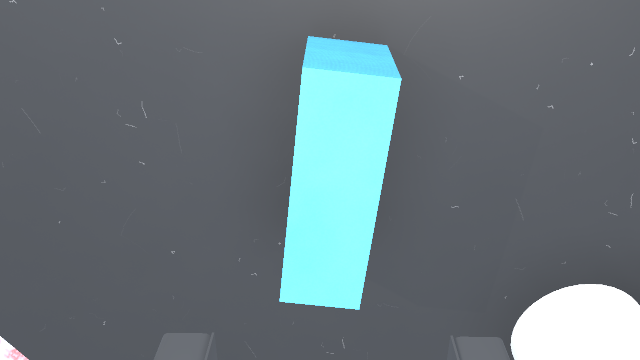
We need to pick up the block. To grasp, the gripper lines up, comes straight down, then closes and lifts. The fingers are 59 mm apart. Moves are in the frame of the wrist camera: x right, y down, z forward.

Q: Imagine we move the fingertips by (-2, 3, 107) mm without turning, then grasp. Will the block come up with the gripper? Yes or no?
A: Yes

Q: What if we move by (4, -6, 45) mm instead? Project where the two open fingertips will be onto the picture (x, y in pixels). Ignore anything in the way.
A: (253, 293) and (426, 295)

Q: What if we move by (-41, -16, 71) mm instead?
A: (146, 252) and (298, 254)
